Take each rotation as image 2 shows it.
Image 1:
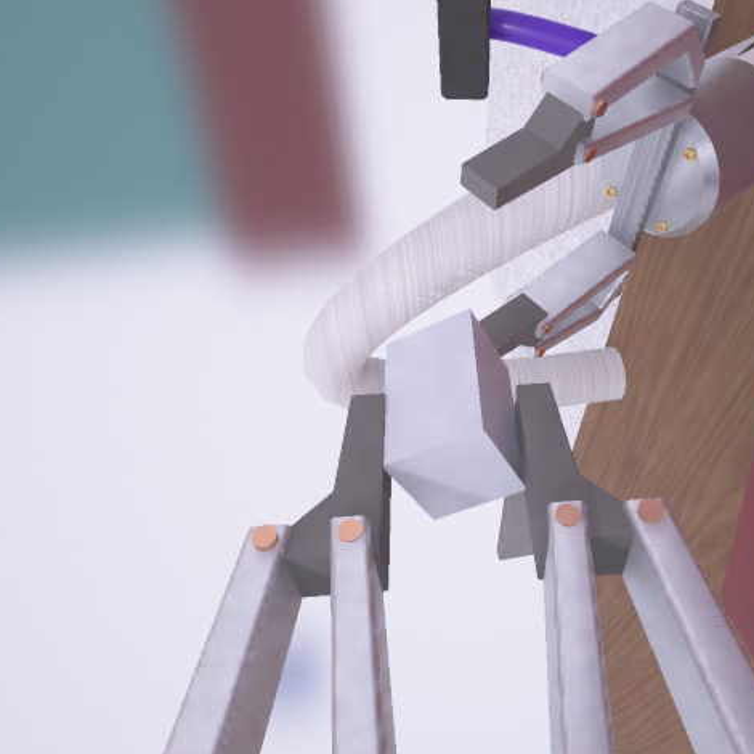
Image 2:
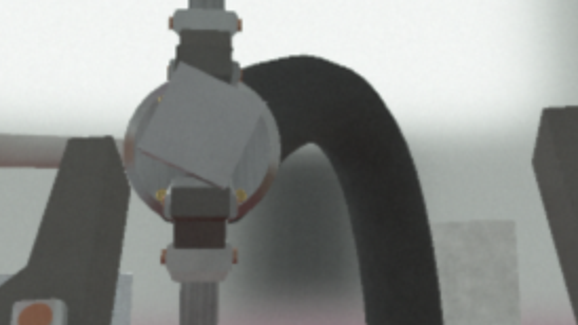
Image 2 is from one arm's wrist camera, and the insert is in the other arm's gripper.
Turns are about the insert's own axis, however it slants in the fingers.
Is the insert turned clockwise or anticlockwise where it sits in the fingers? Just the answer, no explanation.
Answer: Clockwise
